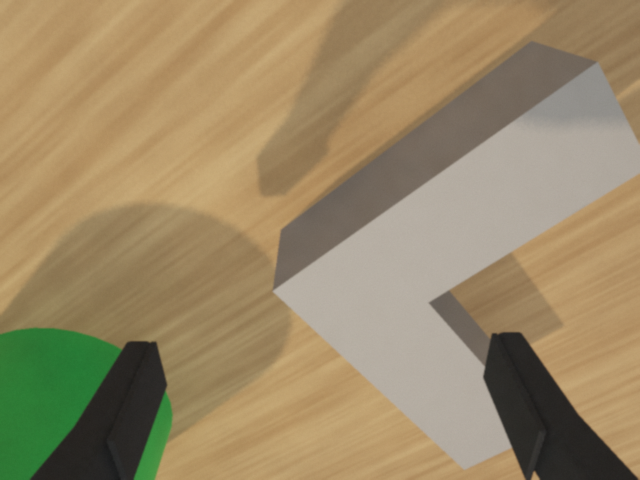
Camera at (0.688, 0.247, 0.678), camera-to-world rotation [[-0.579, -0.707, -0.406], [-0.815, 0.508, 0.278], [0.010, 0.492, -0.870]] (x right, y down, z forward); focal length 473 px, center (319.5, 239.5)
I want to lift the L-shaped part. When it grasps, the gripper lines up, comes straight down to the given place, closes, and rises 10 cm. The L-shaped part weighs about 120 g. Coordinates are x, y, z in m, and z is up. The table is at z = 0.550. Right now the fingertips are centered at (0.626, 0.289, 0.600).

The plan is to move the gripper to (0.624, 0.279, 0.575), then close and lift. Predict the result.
It's held firmly, and lifts cleanly.

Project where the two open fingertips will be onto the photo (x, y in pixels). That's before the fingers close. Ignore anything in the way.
(221, 282) and (495, 276)

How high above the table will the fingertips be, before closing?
0.025 m
